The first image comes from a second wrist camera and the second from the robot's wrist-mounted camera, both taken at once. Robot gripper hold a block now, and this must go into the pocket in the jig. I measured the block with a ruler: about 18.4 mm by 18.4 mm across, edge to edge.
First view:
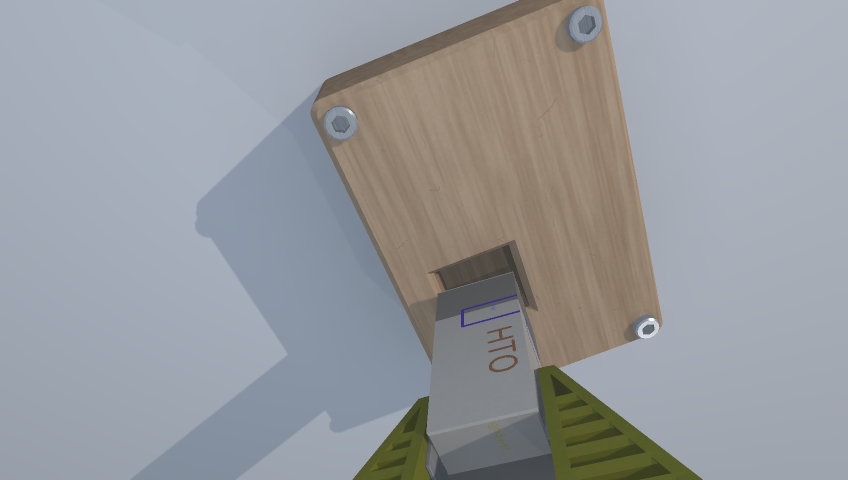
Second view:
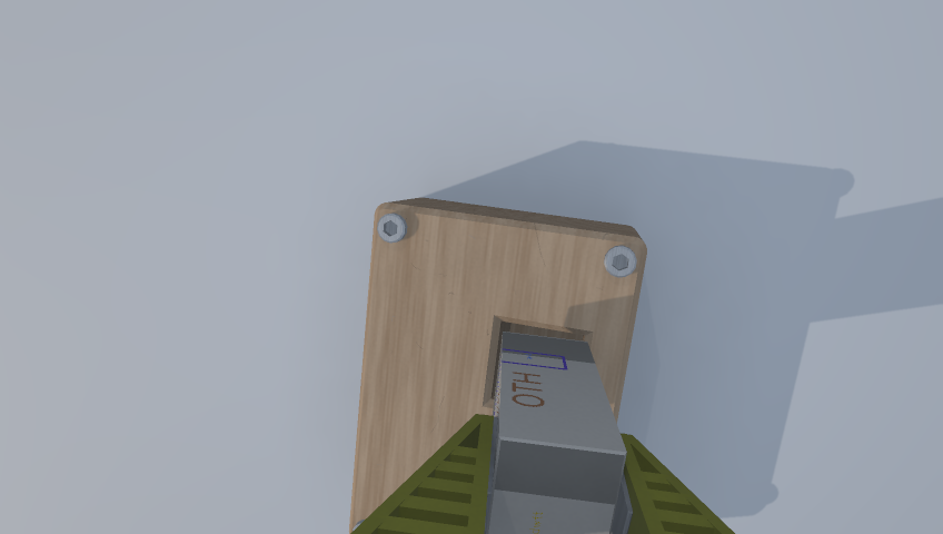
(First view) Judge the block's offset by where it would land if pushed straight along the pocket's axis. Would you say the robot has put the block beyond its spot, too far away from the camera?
Yes

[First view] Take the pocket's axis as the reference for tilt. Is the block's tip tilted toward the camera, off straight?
No.

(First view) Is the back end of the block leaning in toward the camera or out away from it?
toward

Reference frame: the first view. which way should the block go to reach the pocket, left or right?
right

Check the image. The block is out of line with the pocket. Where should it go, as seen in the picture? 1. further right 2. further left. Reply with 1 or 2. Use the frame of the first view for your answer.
1

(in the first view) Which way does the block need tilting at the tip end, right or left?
Left

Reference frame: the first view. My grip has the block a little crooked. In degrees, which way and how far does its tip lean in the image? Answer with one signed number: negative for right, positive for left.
-9.0°
